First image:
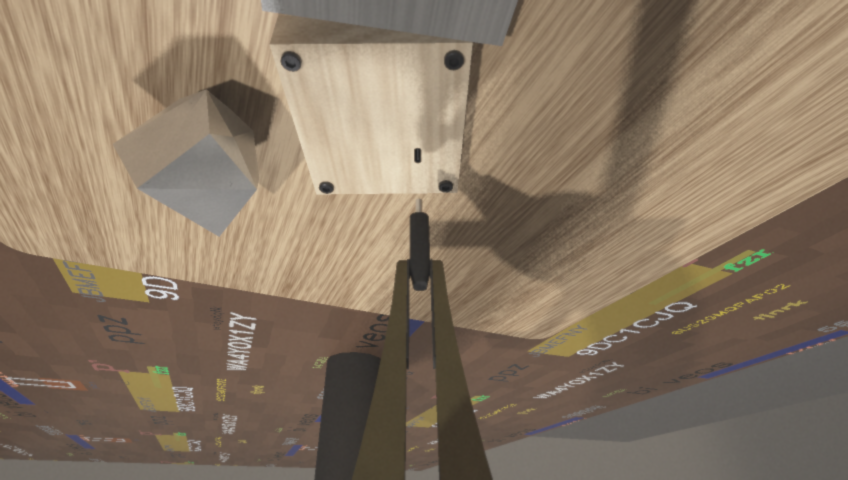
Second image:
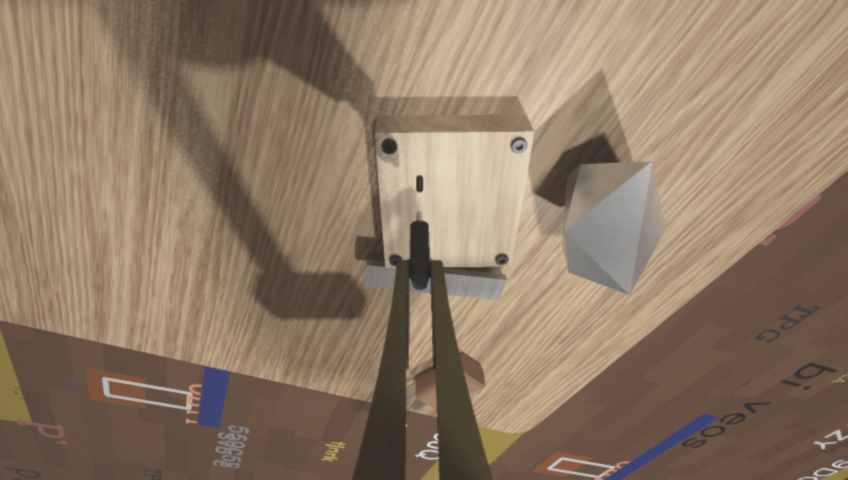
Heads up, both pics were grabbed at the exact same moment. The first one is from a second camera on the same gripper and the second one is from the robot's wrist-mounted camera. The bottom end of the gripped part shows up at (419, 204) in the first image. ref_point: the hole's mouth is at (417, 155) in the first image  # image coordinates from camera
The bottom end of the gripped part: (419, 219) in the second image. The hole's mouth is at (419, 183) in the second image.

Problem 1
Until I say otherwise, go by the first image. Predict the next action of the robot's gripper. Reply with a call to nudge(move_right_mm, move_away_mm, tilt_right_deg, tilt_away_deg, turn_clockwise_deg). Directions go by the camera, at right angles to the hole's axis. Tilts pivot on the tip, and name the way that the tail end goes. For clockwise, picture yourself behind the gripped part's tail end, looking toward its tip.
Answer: nudge(-0.3, 0.0, 0, 0, 0)
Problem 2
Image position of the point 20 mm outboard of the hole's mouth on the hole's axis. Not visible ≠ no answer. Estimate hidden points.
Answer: (418, 194)
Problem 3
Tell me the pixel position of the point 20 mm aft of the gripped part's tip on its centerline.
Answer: (419, 250)
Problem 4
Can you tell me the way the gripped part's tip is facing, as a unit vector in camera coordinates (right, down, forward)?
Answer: [-0.02, -0.83, 0.55]
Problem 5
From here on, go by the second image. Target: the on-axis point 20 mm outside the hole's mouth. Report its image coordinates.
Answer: (420, 211)
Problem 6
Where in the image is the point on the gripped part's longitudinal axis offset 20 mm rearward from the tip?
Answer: (419, 254)
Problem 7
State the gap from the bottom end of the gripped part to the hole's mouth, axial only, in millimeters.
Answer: 25.1 mm
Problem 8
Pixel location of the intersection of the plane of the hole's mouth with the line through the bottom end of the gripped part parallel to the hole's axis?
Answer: (419, 183)
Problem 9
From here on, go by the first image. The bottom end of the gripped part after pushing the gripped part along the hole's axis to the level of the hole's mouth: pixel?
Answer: (418, 155)
